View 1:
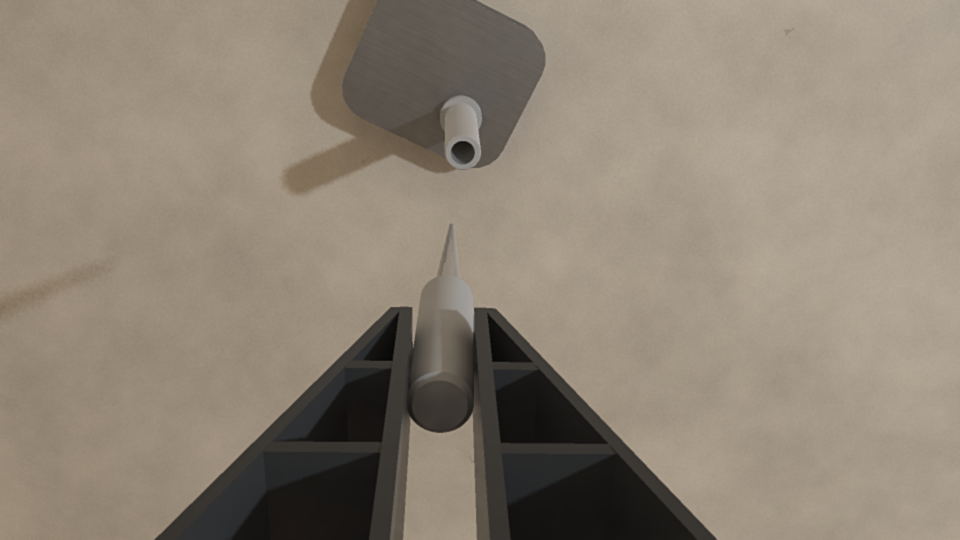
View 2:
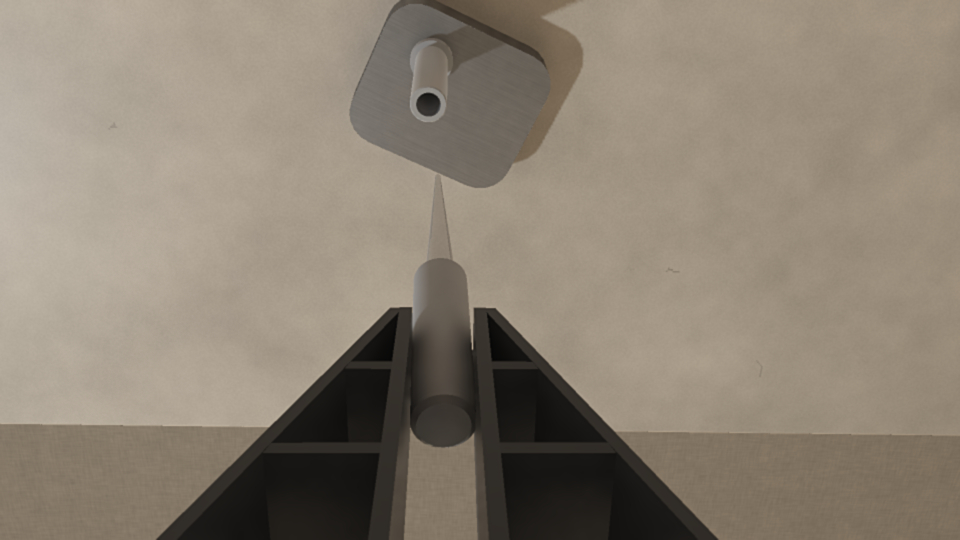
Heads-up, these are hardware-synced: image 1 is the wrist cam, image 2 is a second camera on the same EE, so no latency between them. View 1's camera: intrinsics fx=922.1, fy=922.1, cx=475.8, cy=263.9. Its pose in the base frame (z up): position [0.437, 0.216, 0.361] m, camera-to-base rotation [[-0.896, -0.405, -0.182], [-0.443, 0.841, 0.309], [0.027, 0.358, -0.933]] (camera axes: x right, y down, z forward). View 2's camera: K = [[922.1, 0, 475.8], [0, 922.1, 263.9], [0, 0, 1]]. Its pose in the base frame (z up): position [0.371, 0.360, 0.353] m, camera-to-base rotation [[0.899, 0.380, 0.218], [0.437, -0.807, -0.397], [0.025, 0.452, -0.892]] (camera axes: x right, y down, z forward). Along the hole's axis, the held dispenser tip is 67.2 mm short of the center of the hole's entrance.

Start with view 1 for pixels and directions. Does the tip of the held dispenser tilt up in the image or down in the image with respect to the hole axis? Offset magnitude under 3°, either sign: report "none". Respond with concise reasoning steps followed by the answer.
Tip at x=451, y=225
50 mm back along its center line: x=446, y=296
If it were straight, that would be at x=452, y=304
The difference has a component of 8.0 px up in the image
At about 4.53 px/mm, that's 8.0 / 4.53 = 1.8 mm
Its back end leans asin(1.8 / 50) = 2° that way, so its tip points down in the image
Answer: none
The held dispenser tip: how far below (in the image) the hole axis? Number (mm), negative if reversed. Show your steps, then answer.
Tip at x=451, y=225, hole at x=462, y=152
Gap along the axis ≈ 67.2 mm
Pushed straight in, it lands at x=451, y=159
Its miss has a component of 6.6 px down in the image
Scale that way ≈ 3.03 px/mm
Offset = 6.6 / 3.03 = 2.2 mm
Answer: 2.2
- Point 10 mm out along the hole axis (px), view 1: x=463, y=160
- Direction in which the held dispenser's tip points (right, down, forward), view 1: [-0.01, -0.32, 0.95]
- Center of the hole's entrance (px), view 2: x=428, y=104
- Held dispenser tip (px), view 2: x=437, y=176
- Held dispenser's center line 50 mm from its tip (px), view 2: x=440, y=275
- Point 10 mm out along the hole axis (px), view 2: x=427, y=114
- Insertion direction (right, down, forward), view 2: [-0.03, -0.45, 0.89]
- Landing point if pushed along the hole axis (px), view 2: x=440, y=97
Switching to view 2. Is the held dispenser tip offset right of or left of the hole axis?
Right
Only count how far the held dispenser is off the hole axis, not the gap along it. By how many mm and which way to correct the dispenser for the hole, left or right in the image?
3.6 mm left
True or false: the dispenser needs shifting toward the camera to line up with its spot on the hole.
False
